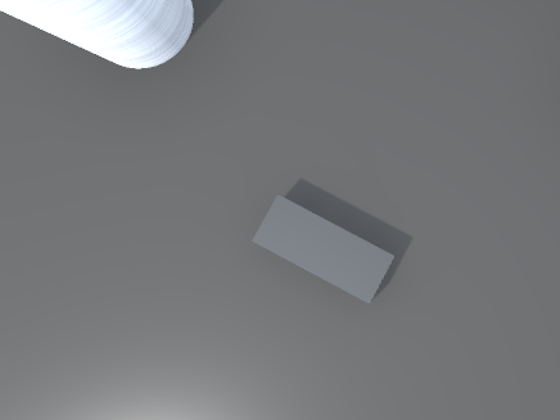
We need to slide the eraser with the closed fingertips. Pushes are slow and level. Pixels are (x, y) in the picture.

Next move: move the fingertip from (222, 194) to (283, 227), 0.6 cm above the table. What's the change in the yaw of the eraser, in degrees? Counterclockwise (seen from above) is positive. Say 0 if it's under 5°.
0
